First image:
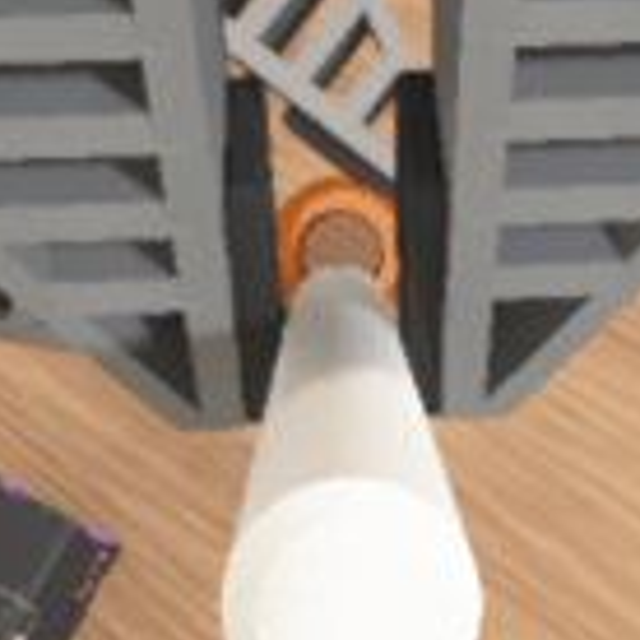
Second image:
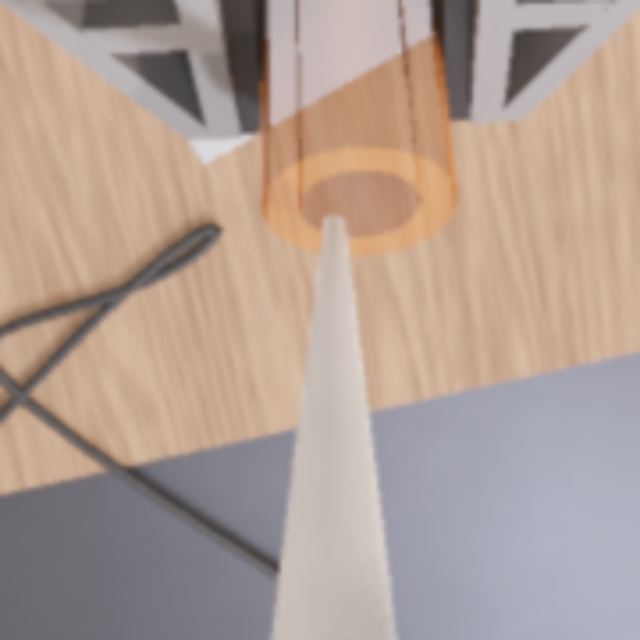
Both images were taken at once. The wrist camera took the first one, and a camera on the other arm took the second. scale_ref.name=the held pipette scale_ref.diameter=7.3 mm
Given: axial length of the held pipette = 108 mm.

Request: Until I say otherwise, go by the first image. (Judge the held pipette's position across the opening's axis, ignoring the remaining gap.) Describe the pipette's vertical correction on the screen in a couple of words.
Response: Move it up
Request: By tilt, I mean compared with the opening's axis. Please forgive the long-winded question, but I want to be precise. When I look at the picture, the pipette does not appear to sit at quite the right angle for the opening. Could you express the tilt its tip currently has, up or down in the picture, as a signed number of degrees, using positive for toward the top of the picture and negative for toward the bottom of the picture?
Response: +3°
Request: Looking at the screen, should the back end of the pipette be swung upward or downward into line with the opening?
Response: upward
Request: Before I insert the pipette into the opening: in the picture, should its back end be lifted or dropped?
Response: Lifted
